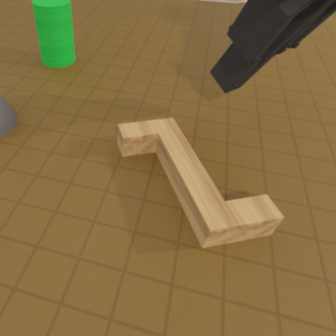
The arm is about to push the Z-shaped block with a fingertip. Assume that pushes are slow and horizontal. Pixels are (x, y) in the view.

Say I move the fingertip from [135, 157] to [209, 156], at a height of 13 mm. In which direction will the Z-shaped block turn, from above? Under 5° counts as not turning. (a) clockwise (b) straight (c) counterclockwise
a

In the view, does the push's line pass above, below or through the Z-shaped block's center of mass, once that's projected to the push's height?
Above it

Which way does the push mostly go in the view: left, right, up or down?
right
